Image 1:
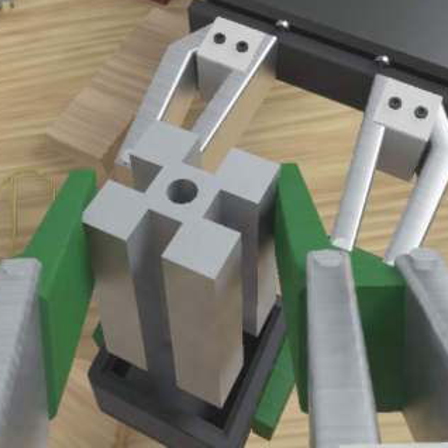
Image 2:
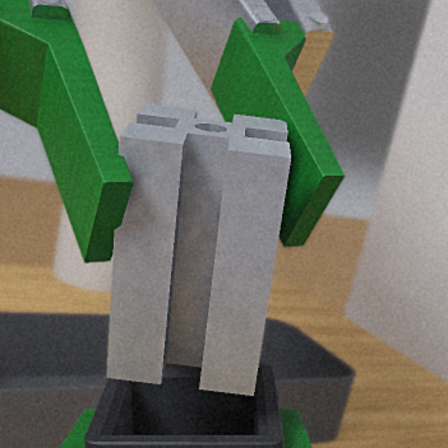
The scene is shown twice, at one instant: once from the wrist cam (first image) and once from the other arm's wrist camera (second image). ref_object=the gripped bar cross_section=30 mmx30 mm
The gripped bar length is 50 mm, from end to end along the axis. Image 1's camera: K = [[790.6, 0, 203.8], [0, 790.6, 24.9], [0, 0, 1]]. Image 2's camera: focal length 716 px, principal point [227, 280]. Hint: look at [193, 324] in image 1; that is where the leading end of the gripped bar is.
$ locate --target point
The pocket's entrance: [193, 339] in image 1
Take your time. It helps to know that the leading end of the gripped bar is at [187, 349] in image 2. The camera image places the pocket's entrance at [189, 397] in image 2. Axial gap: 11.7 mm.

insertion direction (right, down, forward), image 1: [0.00, 0.65, 0.76]
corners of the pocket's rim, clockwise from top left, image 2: [130, 370], [254, 370], [259, 431], [110, 430]
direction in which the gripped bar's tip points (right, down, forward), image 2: [-0.12, 0.90, 0.42]

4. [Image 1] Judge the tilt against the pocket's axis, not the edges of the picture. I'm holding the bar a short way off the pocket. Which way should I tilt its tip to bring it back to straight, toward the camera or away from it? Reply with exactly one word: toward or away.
away

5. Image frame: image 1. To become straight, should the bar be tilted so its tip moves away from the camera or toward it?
It should be tilted so its tip moves away from the camera.
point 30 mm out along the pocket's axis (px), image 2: [186, 270]
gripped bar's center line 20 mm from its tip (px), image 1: [189, 276]
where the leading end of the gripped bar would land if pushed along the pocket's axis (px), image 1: [193, 340]
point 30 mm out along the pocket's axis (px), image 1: [192, 293]
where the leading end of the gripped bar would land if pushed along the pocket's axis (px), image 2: [188, 397]

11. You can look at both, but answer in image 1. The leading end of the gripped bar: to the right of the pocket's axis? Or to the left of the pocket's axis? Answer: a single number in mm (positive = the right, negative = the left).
0
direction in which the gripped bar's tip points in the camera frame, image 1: [0.04, 0.77, 0.63]

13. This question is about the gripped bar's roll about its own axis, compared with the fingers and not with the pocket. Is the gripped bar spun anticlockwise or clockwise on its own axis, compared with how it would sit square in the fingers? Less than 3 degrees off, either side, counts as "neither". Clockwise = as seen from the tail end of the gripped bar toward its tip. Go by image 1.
clockwise
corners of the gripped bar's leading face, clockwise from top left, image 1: [170, 252], [276, 298], [221, 408], [107, 350]

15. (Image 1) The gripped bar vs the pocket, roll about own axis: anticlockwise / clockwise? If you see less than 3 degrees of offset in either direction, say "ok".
ok

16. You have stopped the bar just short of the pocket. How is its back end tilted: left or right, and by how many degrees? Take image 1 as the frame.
Left, 2°

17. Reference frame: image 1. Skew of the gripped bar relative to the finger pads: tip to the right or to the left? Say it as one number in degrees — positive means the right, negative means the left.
0
